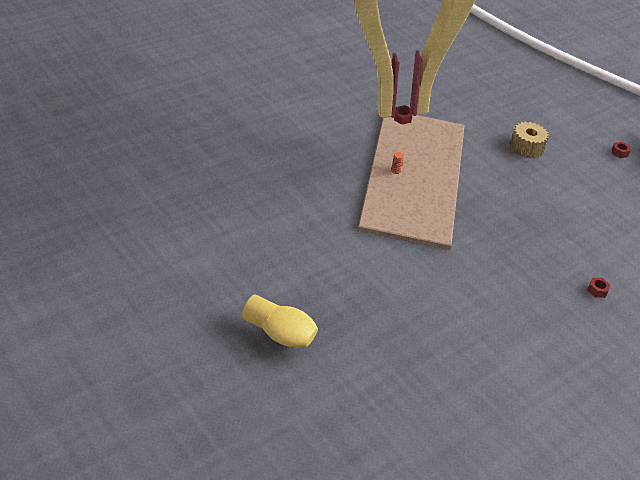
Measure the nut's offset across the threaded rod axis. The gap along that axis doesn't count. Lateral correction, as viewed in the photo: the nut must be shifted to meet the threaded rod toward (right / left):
Right
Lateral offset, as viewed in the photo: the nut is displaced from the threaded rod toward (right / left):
Left
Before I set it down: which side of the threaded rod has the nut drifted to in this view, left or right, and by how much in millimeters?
Left, 2 millimeters
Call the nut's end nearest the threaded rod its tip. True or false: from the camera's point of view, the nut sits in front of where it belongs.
False
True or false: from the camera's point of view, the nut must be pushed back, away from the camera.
False
